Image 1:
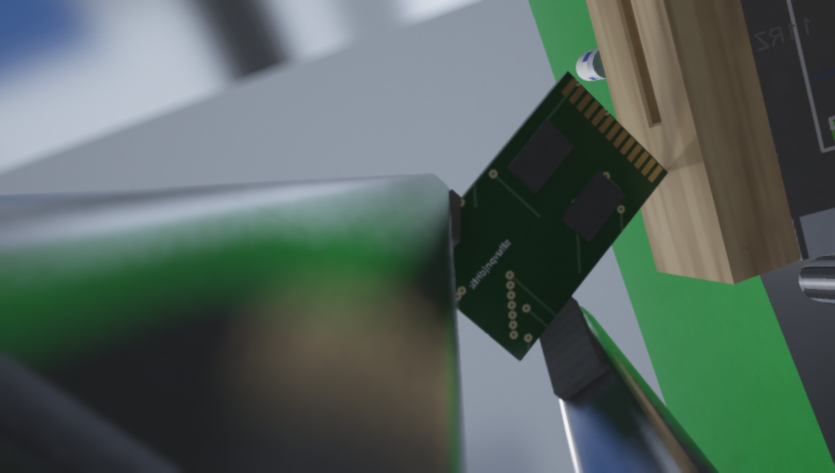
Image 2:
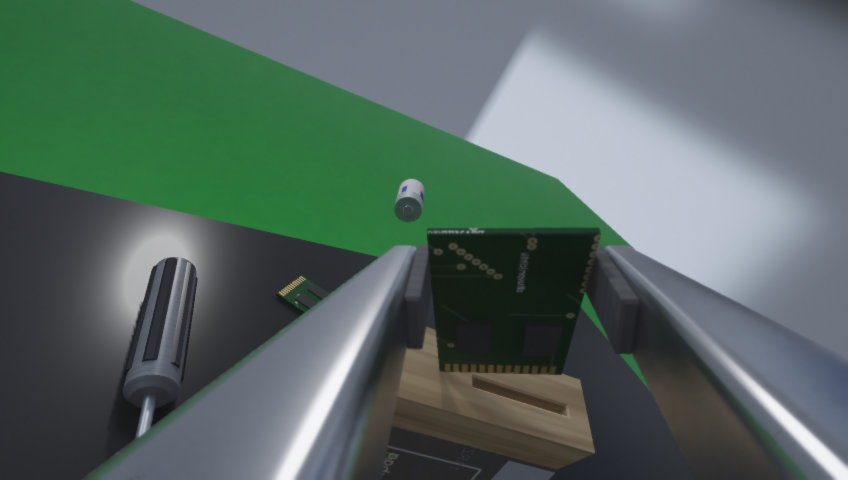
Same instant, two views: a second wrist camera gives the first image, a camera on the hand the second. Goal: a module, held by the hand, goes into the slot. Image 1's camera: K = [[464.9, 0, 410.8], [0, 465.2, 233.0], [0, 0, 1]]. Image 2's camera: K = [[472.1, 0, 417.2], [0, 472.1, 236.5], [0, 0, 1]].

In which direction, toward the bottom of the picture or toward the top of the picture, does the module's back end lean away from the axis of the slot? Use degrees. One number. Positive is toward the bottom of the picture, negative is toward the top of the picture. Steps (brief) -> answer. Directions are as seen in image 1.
Tip at (617, 123)
30 mm back along its center line: (520, 244)
If it were straight, that would be at (472, 167)
The difference has a component of 86.5 px toward the bottom of the picture
At about 5.38 px/mm, that's 86.5 / 5.38 = 16.1 mm
Its back end leans asin(16.1 / 30) = 32° that way, so its tip points toward the top of the picture
=> 32

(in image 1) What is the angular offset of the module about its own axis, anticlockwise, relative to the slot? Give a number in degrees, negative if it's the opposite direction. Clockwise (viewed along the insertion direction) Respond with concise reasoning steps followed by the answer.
Across its tip, its midline runs from (566, 71) to (665, 172)
Matched to the slot, that would run from (565, 71) to (667, 172)
So it's rolled about 1° clockwise
=> -1

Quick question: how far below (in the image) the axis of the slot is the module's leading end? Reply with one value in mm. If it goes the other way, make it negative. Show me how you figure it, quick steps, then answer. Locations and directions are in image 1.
Tip at (617, 123), slot at (635, 49)
Gap along the axis ≈ 7.6 mm
Pushed straight in, it lands at (652, 112)
Its miss has a component of 65.8 px toward the bottom of the picture
Scale that way ≈ 5.31 px/mm
Offset = 65.8 / 5.31 = 12.4 mm
=> 12.4
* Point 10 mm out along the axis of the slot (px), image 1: (589, 62)
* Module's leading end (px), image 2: (499, 370)
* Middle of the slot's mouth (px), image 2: (522, 396)
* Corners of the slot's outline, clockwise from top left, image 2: (473, 376), (566, 406), (568, 415), (474, 386)
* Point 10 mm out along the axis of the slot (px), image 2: (548, 380)
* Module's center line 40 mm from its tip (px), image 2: (509, 257)
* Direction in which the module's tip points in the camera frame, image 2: [0.08, 0.70, 0.71]
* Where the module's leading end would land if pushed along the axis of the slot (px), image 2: (481, 383)

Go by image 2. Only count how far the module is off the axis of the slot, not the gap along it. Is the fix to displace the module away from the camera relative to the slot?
Yes

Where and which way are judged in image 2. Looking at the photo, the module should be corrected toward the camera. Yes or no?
No
